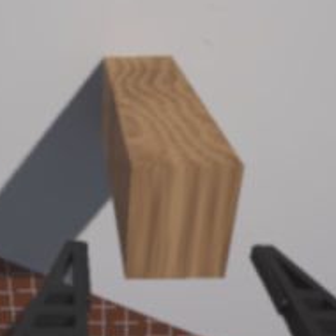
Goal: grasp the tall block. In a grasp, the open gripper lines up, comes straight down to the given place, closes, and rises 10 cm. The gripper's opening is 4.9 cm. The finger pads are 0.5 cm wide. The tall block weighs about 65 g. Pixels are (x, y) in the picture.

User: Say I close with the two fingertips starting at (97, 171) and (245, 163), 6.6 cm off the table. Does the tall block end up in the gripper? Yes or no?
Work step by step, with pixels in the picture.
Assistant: Way in: clear.
The fingers overlap it by 2.9 cm from their tips.
Width at the pads: 2.9 cm
Once gripped, the pads press on it head-on.
Weight: about 65 g
Center of mass: (152, 146), 0.2 cm horizontally from the middle of where it's gripped
The pads can hold that.
Answer: Yes
